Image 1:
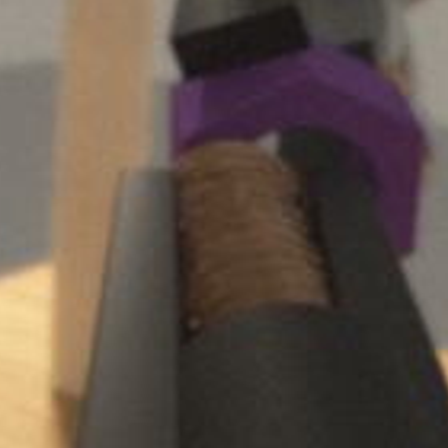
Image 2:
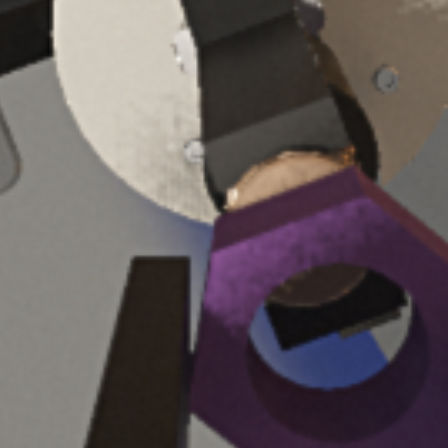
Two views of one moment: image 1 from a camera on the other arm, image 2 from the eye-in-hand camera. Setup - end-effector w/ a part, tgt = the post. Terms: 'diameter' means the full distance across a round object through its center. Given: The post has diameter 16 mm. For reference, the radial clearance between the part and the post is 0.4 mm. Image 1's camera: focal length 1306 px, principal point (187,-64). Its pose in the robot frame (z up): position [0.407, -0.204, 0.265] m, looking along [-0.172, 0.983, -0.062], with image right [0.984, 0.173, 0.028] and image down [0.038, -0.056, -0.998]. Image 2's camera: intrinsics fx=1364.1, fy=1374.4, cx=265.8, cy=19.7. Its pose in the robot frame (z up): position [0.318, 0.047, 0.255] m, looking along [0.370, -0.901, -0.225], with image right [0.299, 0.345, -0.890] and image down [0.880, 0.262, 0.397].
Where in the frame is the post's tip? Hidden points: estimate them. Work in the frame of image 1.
(226,204)
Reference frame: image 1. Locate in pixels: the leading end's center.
(301,198)
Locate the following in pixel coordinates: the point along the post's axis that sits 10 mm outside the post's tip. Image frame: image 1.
(214,160)
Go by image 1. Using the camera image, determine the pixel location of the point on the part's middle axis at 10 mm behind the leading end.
(285,154)
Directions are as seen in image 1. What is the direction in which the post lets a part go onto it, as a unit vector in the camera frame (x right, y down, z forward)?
[0.10, 0.31, -0.95]
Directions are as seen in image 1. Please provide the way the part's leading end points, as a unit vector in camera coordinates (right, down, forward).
[0.10, 0.31, -0.95]
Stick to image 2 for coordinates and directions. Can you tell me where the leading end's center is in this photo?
(328,307)
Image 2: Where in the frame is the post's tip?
(303,232)
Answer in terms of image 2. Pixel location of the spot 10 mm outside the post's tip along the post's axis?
(309,260)
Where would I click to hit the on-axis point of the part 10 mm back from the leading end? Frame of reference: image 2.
(335,340)
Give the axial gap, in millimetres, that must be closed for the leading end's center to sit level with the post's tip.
0.1 mm
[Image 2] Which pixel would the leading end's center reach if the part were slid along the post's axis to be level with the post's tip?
(328,307)
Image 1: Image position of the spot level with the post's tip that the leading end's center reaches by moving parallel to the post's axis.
(302,199)
